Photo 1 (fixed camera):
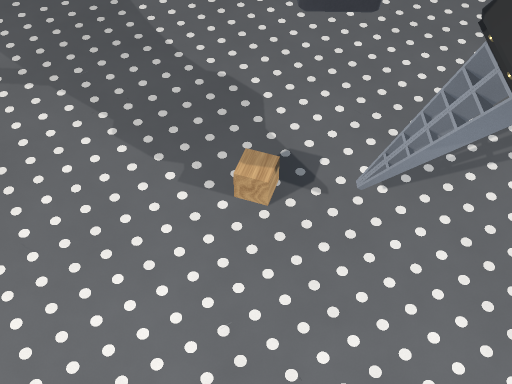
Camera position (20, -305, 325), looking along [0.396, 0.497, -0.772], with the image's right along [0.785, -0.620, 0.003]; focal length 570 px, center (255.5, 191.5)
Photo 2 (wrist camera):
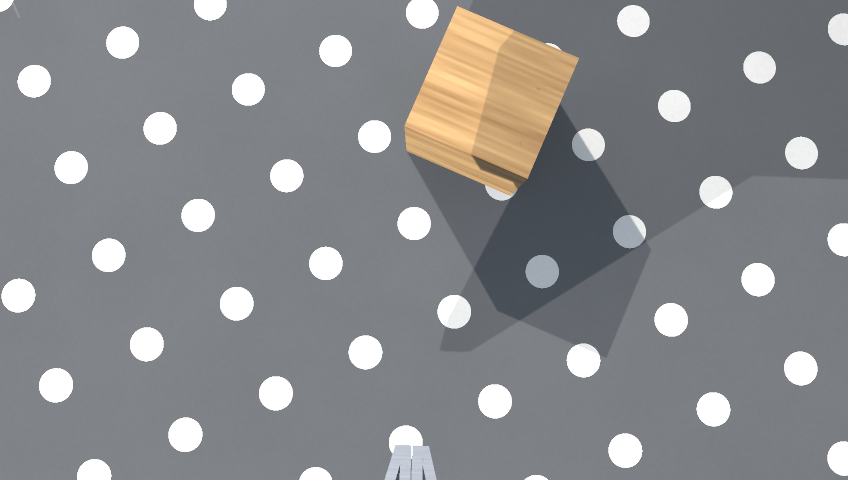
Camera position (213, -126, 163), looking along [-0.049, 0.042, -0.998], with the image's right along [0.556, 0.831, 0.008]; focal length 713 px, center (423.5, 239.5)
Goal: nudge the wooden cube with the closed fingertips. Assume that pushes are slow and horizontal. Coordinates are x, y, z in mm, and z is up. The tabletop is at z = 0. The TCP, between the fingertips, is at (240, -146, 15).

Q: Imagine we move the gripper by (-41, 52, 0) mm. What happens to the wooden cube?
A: It slides, and turns counterclockwise by about 20° (seen from above).
